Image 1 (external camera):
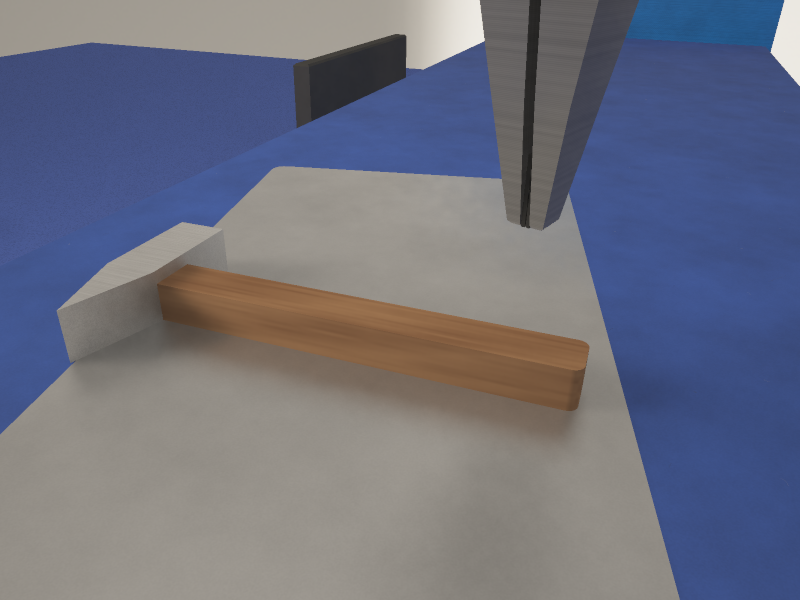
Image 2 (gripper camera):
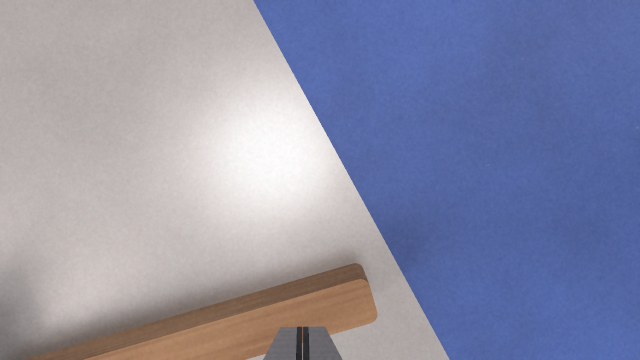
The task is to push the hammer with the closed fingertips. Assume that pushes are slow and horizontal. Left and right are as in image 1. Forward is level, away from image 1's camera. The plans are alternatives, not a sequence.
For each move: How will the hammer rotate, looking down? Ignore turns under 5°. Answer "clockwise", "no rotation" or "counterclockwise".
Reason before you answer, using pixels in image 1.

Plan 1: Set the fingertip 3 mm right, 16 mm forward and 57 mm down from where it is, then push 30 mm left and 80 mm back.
Center of mass: [178, 283]
Path: [519, 322] to [474, 431]
Looking along the push, its line passes 171 mm left of the center of mass.
Pushing on the left turns it clockwise.
Answer: clockwise

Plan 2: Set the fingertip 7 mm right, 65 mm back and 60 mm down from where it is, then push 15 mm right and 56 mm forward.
Center of mass: [178, 283]
Path: [565, 441] to [570, 358]
Looking along the push, its line passes 198 mm right of the center of mass.
Pushing on the right turns it counterclockwise.
Answer: counterclockwise
